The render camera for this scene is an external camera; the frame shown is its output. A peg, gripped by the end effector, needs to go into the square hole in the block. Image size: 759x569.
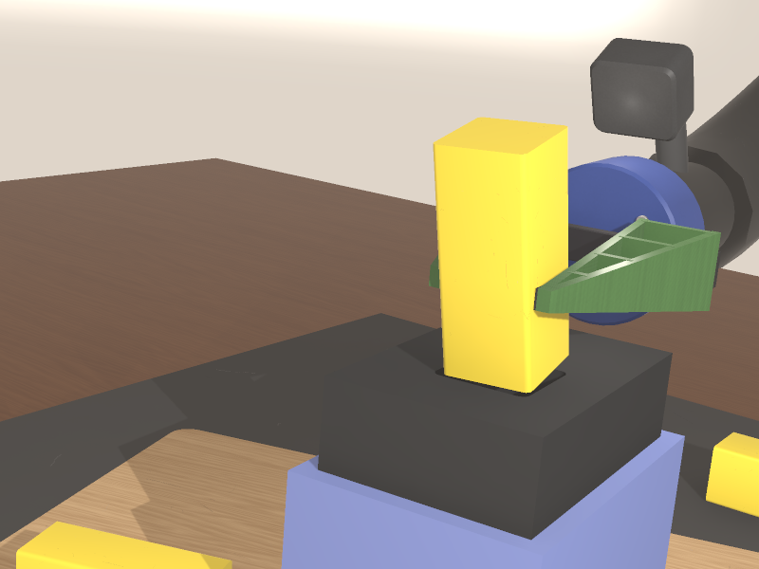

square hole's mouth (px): (501, 372)
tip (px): (506, 363)
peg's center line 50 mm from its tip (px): (503, 231)
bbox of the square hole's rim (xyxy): [431, 350, 569, 398]
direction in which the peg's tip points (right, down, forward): [0.06, 0.92, 0.39]
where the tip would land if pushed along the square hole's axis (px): (505, 377)
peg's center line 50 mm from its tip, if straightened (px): (522, 225)

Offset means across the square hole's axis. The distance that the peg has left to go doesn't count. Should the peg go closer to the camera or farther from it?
Farther

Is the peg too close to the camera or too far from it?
Too close

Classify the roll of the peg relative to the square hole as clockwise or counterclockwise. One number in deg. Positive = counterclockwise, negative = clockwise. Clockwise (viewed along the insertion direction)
0

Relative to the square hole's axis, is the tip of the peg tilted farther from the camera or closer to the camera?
farther

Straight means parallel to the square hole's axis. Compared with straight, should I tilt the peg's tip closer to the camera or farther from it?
Closer to the camera.

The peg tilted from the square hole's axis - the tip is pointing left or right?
right
